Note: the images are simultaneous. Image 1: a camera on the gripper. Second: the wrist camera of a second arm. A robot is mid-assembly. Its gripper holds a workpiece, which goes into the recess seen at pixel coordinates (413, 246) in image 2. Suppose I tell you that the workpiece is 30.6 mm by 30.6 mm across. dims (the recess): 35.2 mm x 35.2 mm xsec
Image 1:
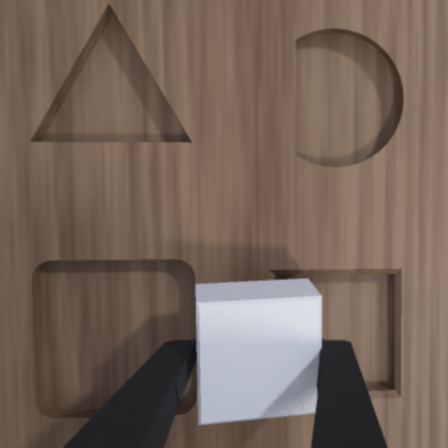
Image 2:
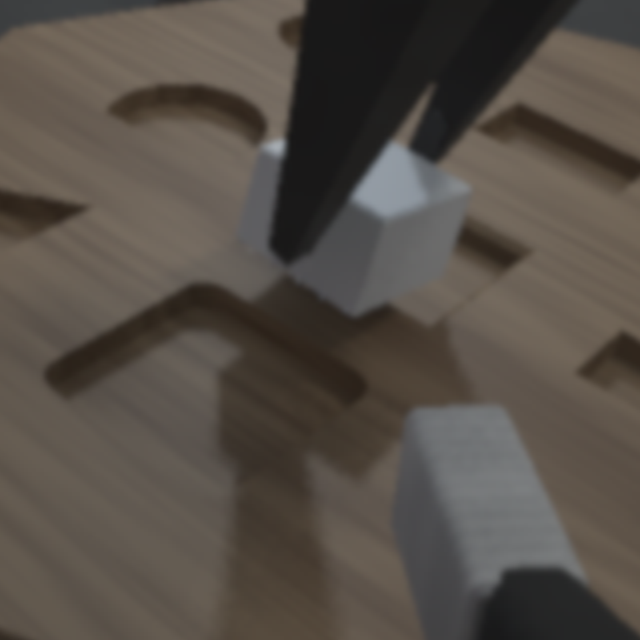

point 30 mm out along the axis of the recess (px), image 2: (433, 124)
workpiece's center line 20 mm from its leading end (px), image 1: (260, 358)
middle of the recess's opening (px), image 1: (335, 334)
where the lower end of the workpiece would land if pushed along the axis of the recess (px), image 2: (336, 286)
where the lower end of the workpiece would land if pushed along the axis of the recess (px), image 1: (255, 328)
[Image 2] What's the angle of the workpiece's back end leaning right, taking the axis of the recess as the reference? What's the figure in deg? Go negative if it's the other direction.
9
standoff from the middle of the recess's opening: 0.65 cm
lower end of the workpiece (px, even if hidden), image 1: (253, 334)
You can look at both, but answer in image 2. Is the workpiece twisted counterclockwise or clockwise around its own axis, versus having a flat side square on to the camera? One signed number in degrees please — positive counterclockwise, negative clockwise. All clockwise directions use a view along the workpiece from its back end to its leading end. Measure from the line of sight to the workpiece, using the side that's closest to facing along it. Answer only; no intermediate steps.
-30
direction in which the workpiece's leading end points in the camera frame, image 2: [-0.19, 0.86, 0.48]
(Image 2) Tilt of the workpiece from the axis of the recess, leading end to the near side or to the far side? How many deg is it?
near side, 8 deg
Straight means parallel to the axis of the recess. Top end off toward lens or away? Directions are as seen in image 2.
away
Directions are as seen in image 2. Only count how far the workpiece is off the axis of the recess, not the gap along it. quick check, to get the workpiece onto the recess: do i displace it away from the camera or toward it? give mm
away from the camera, 18.1 mm
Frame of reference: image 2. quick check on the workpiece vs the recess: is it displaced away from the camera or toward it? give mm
toward the camera, 18.1 mm
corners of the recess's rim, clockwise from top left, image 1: (274, 275), (395, 274), (395, 392), (275, 395)
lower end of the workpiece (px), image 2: (339, 260)
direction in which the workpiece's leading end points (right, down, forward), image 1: [-0.26, -0.10, 0.96]
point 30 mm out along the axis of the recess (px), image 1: (338, 366)
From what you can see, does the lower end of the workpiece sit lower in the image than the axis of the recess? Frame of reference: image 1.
no
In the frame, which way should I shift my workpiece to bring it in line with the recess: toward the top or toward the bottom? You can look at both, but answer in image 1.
bottom
